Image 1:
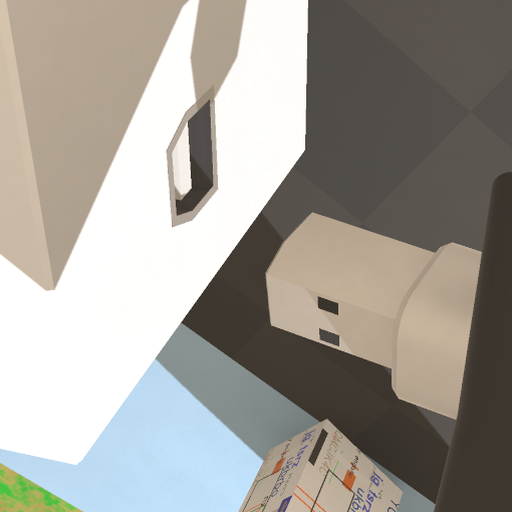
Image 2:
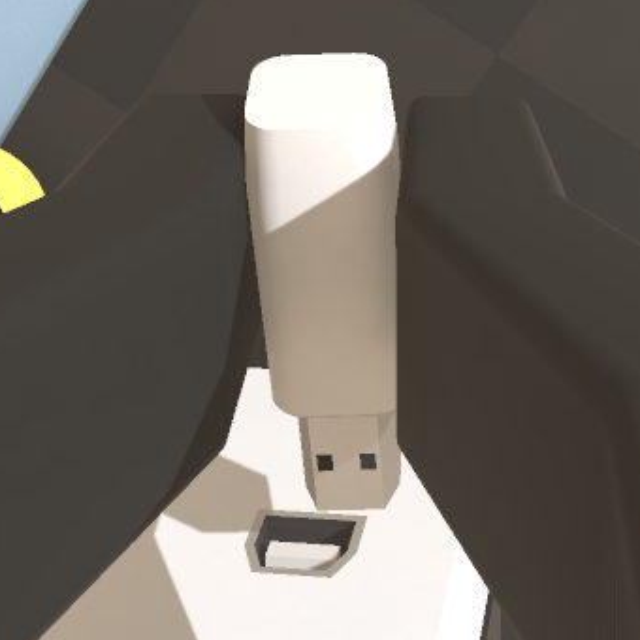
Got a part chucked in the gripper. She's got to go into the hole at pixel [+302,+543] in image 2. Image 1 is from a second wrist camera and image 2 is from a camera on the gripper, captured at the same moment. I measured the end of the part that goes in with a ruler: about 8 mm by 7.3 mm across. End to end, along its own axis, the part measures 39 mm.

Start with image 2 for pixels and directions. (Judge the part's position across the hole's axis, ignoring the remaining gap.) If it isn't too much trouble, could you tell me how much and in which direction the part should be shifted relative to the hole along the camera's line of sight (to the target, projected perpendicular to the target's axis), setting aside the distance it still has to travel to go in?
5.8 mm away from the camera
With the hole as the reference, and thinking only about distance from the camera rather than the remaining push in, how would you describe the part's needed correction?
Further from the camera
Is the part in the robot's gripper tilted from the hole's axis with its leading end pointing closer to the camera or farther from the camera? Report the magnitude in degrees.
farther, 12 degrees
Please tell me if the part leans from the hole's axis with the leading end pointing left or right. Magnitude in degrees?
right, 3 degrees
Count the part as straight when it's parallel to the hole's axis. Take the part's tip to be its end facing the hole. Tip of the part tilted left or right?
Right
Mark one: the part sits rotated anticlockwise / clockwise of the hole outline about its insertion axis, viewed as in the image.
anticlockwise
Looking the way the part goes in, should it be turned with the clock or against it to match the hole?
With it
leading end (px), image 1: [289, 273]
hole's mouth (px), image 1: [193, 163]
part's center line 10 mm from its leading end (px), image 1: [397, 310]
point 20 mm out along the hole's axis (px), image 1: [425, 210]
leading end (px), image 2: [353, 480]
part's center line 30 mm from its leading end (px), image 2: [326, 194]
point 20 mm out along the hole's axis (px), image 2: [293, 345]
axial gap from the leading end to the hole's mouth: 10.0 mm
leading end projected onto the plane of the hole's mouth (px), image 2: [356, 578]
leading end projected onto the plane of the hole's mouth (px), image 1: [173, 249]
